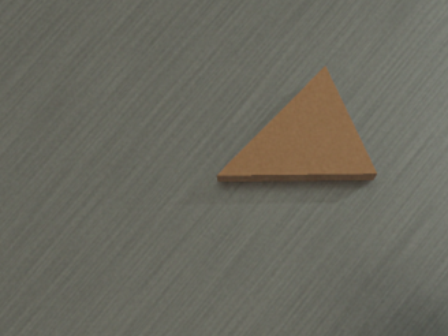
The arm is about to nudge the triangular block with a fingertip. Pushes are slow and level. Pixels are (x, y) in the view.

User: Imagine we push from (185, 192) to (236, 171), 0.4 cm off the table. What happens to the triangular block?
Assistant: It slides along with almost no turn.
